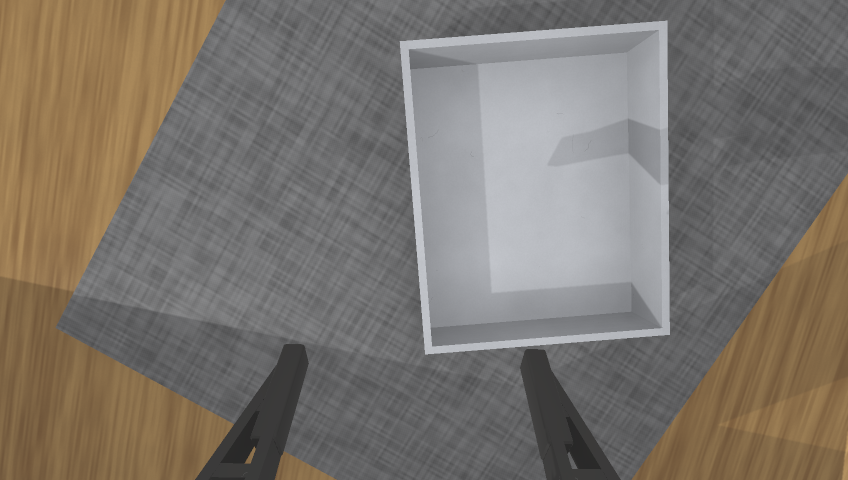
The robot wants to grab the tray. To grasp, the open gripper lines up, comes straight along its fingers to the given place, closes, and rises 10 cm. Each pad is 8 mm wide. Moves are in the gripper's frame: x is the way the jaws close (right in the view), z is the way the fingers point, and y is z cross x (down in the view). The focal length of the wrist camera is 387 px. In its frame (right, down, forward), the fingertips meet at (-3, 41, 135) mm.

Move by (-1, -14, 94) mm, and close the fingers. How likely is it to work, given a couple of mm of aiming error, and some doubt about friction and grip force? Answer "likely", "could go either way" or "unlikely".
likely

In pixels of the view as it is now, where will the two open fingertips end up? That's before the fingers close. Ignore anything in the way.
(345, 187) and (489, 191)

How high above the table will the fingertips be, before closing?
25 mm

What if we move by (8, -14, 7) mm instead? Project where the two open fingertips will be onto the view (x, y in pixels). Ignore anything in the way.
(328, 310) and (546, 315)

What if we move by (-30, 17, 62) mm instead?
(283, 271) and (432, 275)

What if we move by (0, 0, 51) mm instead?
(334, 261) and (499, 265)

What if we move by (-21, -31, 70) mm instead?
(287, 178) and (455, 183)
